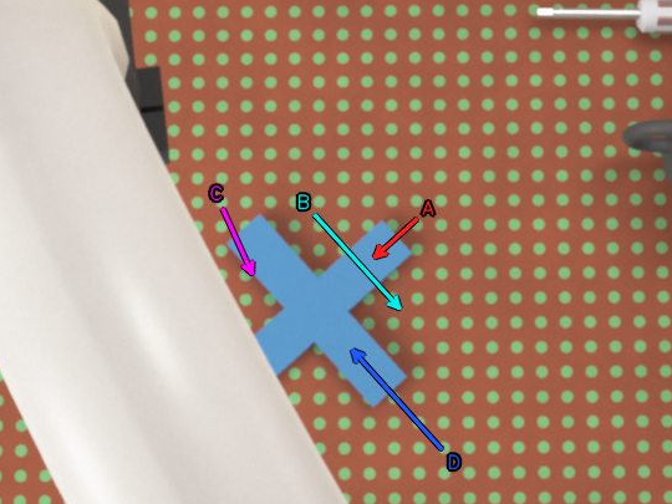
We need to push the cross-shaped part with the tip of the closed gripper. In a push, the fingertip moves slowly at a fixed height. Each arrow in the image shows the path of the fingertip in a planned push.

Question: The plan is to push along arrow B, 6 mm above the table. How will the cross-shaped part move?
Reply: It slides, and turns clockwise by about 40° (seen from above).
